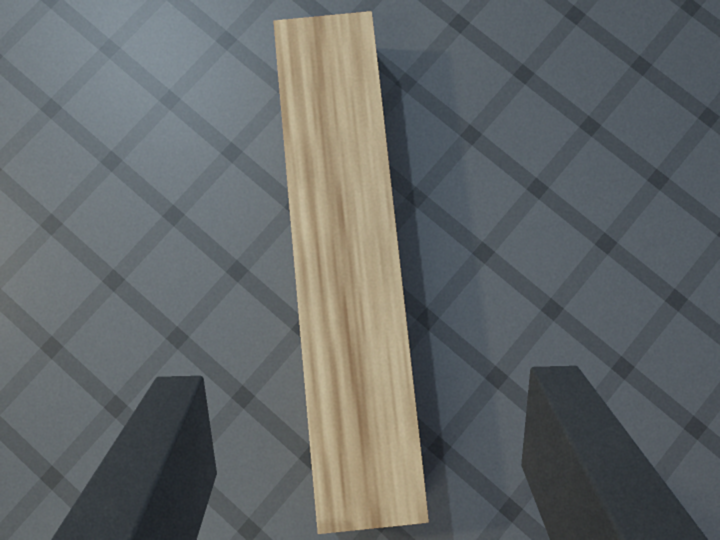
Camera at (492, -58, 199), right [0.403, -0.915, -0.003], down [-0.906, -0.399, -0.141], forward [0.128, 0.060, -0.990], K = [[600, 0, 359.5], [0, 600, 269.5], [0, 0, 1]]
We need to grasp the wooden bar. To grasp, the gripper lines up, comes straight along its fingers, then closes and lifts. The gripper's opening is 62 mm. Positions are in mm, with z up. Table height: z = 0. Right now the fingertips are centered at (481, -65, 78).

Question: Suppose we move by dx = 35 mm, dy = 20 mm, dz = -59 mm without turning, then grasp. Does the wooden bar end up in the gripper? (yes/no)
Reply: yes

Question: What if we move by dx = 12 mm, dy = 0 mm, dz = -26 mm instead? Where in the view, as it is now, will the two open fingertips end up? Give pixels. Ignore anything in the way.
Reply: (261, 367) and (516, 360)

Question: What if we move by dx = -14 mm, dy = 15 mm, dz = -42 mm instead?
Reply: (177, 434) and (411, 428)
